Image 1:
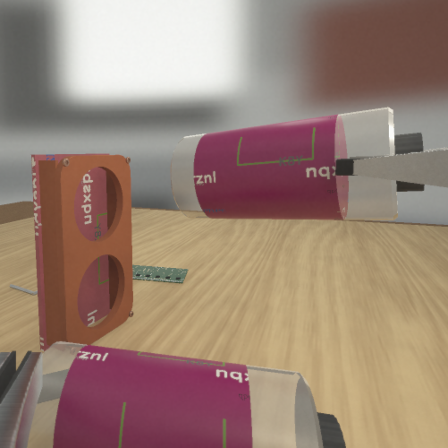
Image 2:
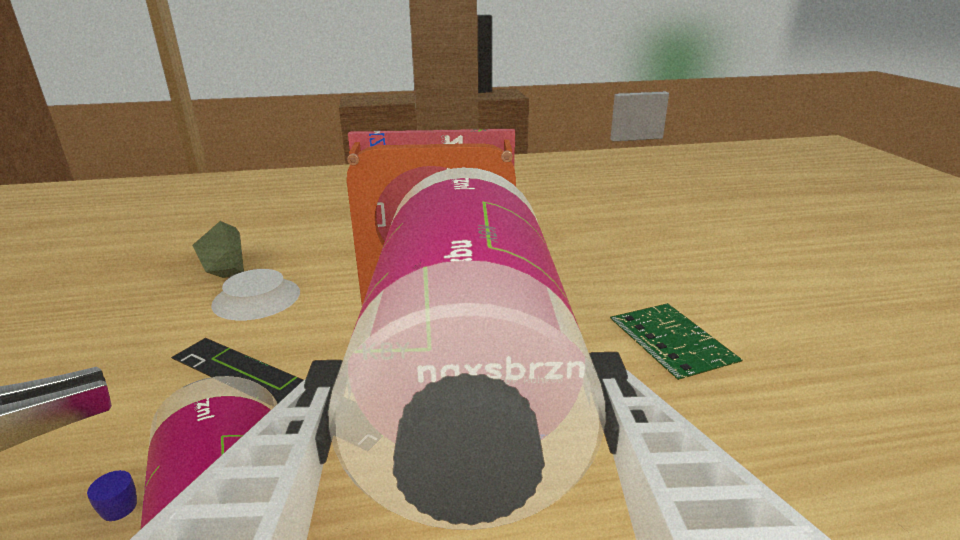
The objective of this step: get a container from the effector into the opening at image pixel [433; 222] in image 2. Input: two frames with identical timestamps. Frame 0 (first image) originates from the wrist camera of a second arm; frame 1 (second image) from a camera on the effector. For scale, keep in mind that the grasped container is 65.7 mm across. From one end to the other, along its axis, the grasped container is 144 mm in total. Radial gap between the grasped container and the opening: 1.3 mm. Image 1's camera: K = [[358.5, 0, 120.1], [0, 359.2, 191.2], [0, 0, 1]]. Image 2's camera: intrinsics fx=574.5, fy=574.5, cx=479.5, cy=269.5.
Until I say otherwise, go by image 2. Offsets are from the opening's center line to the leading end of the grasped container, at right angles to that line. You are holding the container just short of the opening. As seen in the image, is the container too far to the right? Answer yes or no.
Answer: Yes
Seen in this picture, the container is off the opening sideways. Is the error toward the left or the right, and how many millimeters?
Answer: Toward the right, 16 mm
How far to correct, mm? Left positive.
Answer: 16 mm
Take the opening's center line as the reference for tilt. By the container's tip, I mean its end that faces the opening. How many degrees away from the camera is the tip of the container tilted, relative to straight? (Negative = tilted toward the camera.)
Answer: 5°
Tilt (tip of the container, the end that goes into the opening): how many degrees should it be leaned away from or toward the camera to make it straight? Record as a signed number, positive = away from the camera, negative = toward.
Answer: -5°
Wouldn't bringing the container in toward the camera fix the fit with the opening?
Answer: No
